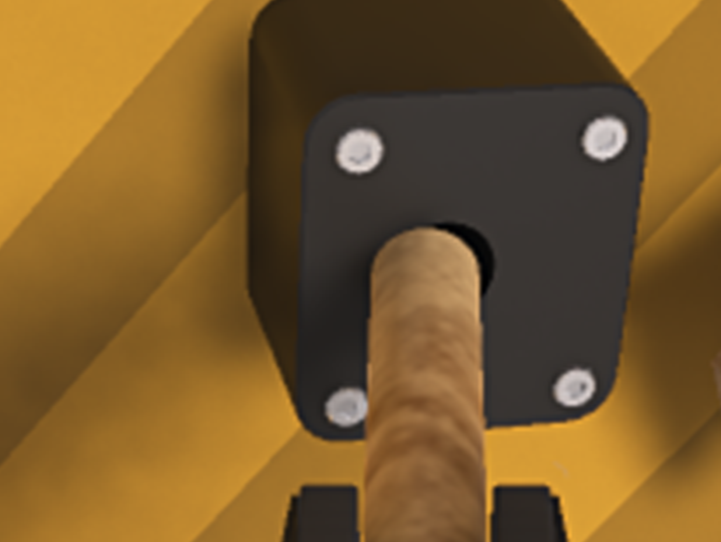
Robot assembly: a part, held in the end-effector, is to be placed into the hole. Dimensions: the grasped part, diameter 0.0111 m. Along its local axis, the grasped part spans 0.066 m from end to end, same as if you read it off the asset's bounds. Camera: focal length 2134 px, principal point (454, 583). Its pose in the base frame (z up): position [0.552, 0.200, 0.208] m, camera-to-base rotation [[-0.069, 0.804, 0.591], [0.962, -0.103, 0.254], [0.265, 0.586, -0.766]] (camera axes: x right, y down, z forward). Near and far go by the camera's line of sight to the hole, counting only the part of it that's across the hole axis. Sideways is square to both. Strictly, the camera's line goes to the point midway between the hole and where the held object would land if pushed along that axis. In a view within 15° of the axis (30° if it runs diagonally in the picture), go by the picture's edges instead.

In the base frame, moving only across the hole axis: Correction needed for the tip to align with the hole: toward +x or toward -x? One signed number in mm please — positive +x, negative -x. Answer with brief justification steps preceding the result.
Move to the right ≈ 1.8 mm, along [-0.48, 0.88, 0.00]
Move away from the viewer ≈ 1.6 mm, along [0.88, 0.48, 0.00]
x: 1.8 × -0.48 + 1.6 × 0.88 = 0.5 mm
=> 0.5

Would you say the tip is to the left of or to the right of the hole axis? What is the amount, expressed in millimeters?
left, 1.8 mm

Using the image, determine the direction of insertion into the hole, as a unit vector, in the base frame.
[0.00, 0.00, -1.00]

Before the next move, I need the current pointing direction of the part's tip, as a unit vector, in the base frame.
[-0.05, 0.25, -0.97]

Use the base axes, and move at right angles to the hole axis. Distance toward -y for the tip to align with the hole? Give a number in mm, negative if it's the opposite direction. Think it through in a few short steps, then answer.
Move to the right ≈ 1.8 mm, along [-0.48, 0.88, 0.00]
Move away from the viewer ≈ 1.6 mm, along [0.88, 0.48, 0.00]
y: 1.8 × 0.88 + 1.6 × 0.48 = 2.4 mm
=> -2.4

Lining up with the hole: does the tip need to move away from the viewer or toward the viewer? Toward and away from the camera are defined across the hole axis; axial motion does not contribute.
away

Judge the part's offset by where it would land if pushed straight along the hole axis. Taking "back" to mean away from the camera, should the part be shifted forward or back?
back

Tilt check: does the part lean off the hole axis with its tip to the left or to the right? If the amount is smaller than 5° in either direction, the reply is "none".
right

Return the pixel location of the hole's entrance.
(442, 271)

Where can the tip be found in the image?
(425, 275)

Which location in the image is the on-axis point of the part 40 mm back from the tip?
(425, 507)

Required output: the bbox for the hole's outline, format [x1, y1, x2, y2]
[390, 222, 495, 319]

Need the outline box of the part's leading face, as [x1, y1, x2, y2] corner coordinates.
[372, 229, 478, 321]

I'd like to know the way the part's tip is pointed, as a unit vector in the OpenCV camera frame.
[-0.01, -0.63, 0.78]

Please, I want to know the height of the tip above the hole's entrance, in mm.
1.6 mm

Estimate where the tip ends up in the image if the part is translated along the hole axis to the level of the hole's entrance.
(421, 268)
